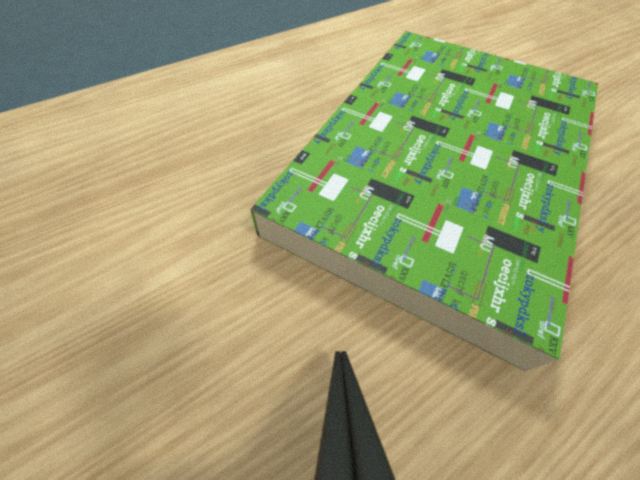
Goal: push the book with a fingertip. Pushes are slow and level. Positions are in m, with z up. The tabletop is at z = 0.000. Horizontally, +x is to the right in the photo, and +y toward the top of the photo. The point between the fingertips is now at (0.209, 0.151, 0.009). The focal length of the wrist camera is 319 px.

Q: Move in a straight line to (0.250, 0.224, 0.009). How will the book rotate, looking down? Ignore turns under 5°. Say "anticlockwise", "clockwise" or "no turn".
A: no turn
